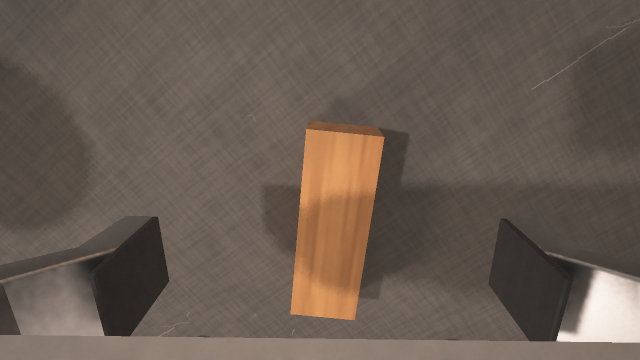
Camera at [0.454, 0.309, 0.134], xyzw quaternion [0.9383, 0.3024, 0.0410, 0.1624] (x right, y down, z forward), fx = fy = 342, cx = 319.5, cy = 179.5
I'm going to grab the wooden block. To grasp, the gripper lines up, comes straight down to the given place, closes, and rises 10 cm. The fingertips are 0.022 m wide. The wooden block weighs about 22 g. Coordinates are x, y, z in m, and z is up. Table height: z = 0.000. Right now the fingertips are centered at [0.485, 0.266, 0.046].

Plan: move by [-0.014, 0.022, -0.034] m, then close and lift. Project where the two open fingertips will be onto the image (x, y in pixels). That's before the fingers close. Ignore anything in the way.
[199, 138] and [465, 138]

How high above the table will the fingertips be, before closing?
0.011 m

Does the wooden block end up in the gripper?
Yes.

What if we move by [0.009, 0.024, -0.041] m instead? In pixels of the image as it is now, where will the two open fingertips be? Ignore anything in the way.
[259, 166] and [506, 166]

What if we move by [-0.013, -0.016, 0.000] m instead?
[101, 265] and [421, 267]

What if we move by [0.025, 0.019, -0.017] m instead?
[276, 221] and [565, 223]

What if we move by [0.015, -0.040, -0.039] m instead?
[194, 284] and [412, 286]

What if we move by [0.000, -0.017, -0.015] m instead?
[161, 262] and [438, 264]

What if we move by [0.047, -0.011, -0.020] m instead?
[283, 305] and [539, 307]
